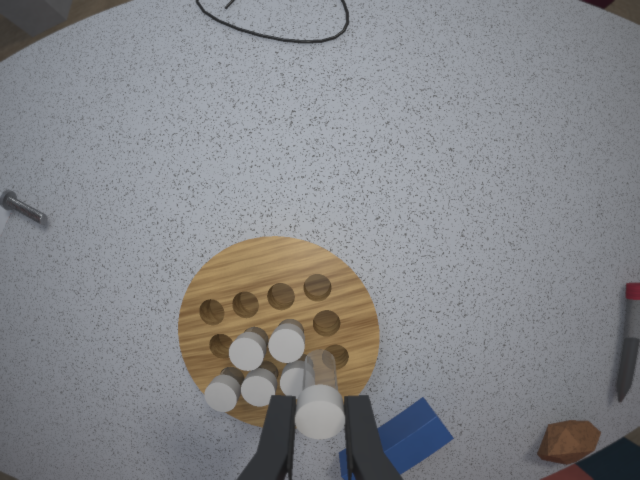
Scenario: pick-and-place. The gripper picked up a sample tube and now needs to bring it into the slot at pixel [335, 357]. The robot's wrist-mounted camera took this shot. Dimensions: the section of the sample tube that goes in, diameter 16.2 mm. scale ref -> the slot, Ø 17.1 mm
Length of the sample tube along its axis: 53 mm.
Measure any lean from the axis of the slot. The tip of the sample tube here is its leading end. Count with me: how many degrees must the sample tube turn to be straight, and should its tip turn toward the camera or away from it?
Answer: 6 degrees, away from the camera.

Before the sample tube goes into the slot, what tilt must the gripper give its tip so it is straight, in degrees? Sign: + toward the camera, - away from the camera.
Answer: -6°

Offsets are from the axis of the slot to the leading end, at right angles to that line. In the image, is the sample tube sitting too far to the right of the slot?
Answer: No

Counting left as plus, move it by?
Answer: -9 mm

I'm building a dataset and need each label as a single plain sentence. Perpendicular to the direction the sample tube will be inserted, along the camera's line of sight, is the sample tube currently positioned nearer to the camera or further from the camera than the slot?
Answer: It is positioned nearer to the camera.

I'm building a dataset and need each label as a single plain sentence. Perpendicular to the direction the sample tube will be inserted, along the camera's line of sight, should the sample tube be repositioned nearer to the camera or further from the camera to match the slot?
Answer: It should be repositioned further from the camera.

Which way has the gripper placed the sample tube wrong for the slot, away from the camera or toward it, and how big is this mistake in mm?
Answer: Toward the camera, 10 mm.
